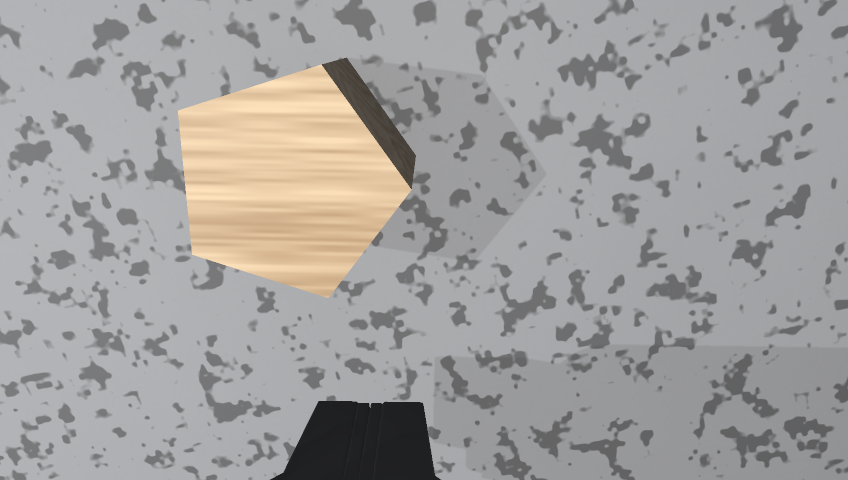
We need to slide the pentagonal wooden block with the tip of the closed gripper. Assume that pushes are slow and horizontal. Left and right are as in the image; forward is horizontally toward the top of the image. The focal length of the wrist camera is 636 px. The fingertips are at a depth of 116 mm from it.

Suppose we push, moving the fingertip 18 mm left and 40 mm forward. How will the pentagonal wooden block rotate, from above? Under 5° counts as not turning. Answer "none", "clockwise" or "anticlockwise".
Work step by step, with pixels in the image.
The push goes from (371, 452) to (255, 245).
In the image, it goes mostly up.
The center of mass is at (304, 168). Projected to the push's height, it's at (292, 180).
The push's line passes left of the center of mass.
Pushing up, left of the center of mass, turns it clockwise.
Answer: clockwise

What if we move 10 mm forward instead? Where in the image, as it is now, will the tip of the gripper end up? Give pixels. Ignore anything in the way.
(369, 403)

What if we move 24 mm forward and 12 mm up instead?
(360, 370)

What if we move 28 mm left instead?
(217, 451)
